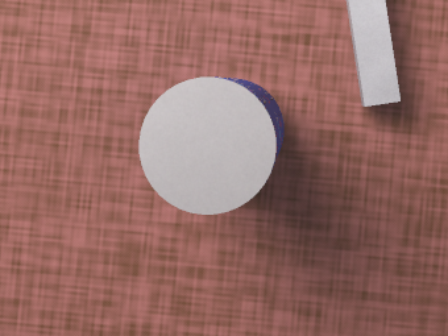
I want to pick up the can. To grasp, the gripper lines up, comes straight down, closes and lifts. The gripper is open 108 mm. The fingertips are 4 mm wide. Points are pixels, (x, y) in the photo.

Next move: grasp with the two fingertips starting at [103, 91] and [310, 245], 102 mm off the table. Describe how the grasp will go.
It's held firmly, and lifts cleanly.
